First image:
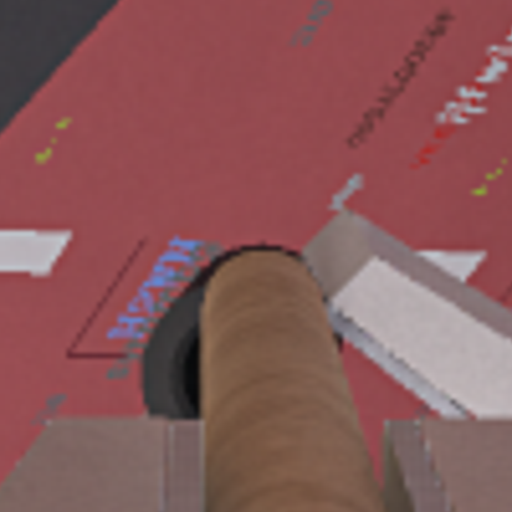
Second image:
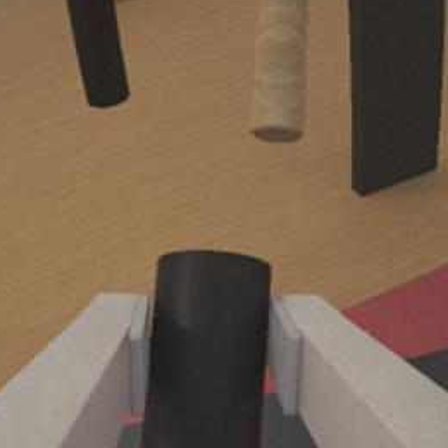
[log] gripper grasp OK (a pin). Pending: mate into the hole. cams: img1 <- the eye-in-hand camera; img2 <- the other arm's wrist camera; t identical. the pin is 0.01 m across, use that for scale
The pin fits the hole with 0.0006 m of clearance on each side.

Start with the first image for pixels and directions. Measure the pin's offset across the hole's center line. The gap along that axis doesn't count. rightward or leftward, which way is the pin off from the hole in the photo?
rightward
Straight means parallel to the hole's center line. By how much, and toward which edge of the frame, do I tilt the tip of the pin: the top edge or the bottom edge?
4.1° toward the bottom edge
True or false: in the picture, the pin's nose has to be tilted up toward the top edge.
False
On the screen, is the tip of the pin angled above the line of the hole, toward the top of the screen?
Yes
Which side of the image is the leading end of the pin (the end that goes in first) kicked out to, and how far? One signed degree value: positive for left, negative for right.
5.0°
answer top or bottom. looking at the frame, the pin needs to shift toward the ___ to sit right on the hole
bottom
